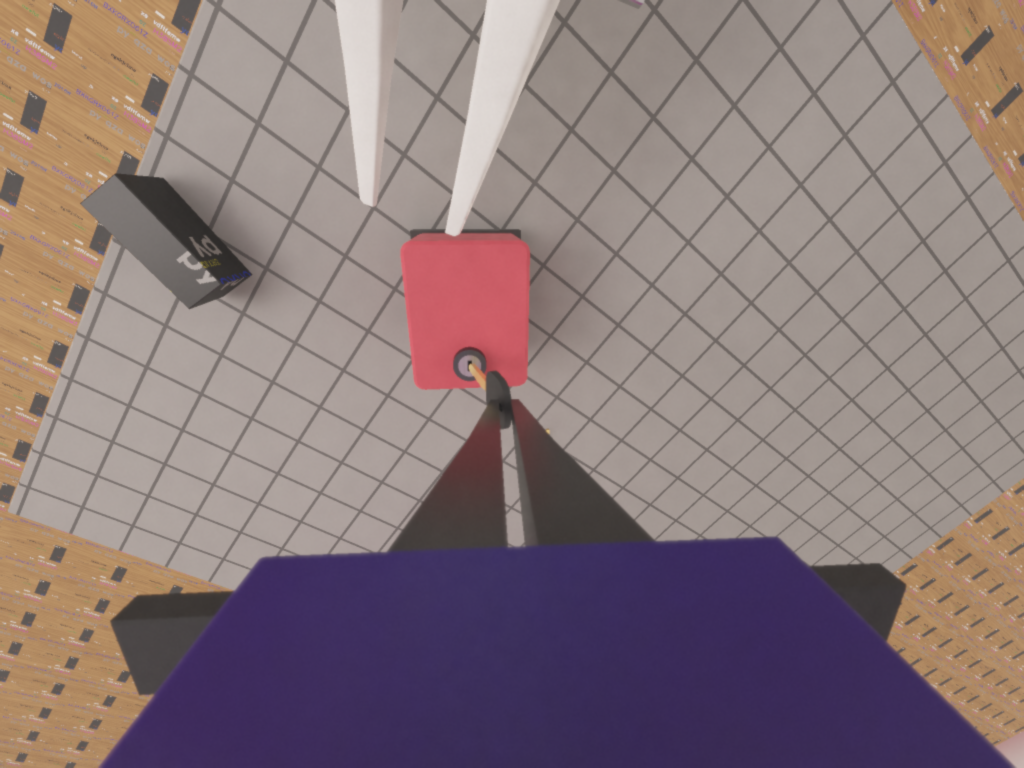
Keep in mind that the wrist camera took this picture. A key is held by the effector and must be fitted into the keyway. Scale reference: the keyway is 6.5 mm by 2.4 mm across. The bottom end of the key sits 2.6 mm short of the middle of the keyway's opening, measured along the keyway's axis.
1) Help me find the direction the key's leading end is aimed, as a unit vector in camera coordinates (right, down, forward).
[-0.39, -0.40, 0.83]
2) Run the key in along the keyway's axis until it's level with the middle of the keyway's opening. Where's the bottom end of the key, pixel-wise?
[471, 365]
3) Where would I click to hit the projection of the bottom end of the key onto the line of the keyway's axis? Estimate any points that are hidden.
[469, 367]
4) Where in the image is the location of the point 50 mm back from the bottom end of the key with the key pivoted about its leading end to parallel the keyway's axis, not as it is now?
[471, 411]
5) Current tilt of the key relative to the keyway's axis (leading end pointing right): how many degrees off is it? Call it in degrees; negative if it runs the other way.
-17
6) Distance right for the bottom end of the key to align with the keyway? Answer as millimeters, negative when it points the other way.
-1
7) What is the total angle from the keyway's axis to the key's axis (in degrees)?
17°
